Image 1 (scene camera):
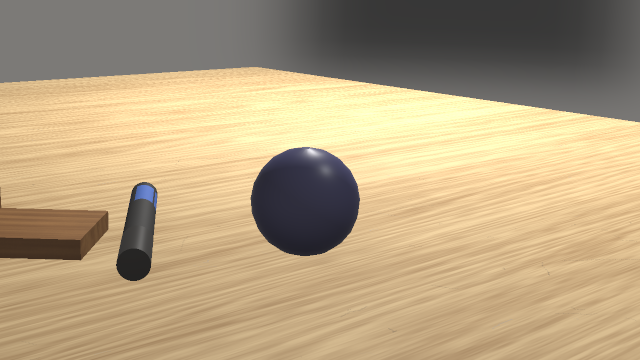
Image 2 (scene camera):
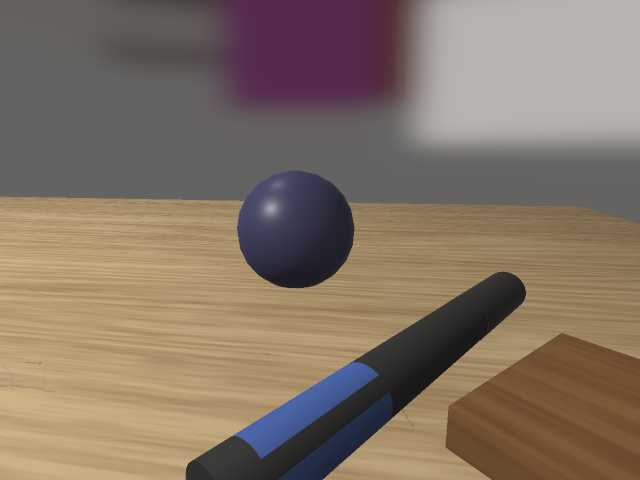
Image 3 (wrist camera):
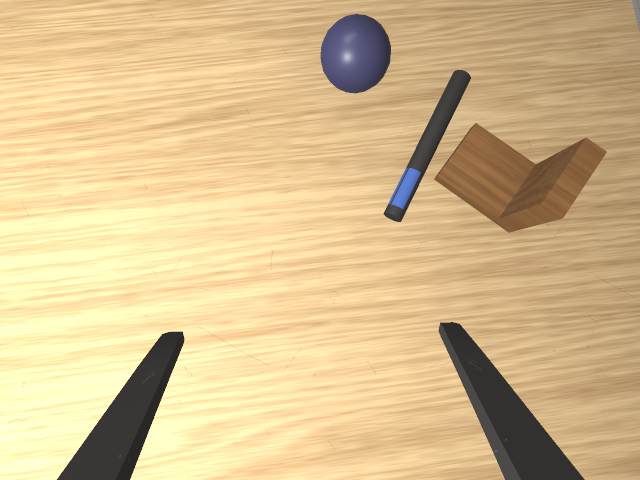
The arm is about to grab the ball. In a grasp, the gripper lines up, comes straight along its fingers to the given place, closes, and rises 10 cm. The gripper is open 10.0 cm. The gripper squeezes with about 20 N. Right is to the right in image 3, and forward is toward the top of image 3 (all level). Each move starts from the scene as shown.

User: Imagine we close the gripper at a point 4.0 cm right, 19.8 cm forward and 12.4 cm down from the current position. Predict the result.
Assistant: It's held firmly, and lifts cleanly.

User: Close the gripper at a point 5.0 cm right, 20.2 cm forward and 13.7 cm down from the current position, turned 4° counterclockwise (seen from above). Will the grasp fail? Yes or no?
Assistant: No

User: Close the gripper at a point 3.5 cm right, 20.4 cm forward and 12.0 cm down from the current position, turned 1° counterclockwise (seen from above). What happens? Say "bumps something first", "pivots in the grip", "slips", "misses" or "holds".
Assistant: holds

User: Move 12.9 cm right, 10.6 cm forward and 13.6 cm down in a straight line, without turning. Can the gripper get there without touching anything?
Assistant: No
